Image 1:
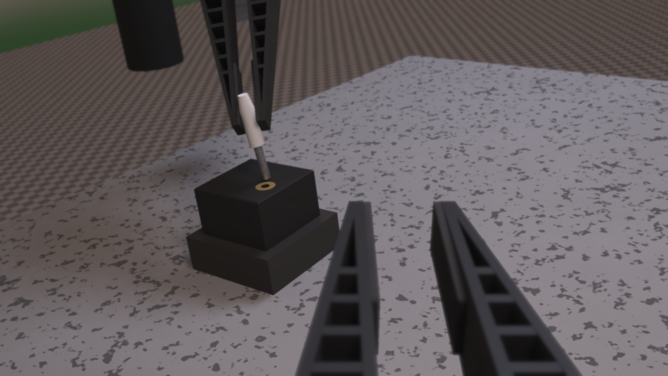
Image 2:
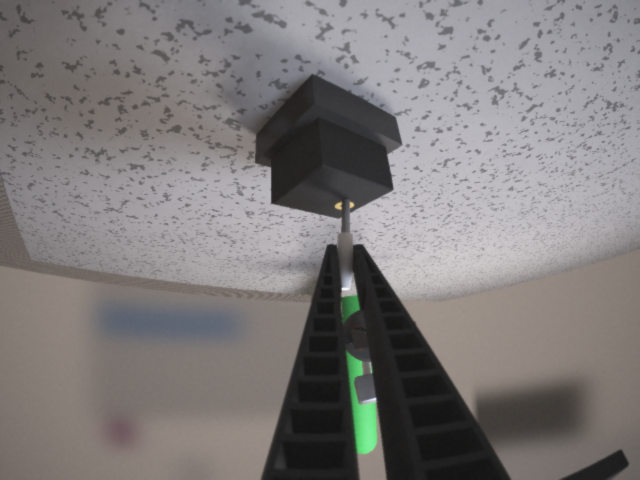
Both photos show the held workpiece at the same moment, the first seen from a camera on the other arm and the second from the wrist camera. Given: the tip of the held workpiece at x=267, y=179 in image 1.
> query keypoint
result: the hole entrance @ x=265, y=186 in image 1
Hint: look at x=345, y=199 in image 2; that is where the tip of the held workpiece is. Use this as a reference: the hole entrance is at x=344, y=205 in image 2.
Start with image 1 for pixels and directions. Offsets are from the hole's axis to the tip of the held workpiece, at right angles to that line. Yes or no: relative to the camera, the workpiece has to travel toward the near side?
Yes
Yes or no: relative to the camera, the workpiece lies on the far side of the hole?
Yes
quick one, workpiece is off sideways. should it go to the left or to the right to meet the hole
to the left
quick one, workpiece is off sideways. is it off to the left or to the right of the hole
to the right
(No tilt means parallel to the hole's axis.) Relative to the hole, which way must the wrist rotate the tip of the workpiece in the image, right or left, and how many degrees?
Left, 6.1 degrees
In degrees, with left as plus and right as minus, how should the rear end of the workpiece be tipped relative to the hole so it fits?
-6.1°
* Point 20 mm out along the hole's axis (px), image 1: x=258, y=146
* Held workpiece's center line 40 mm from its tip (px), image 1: x=244, y=100
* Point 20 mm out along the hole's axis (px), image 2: x=348, y=243
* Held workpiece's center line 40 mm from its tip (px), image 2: x=344, y=282
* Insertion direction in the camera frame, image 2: [-0.06, -0.95, 0.32]
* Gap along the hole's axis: 0 mm
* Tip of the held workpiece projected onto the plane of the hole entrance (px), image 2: x=345, y=199
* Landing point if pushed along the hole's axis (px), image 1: x=267, y=179
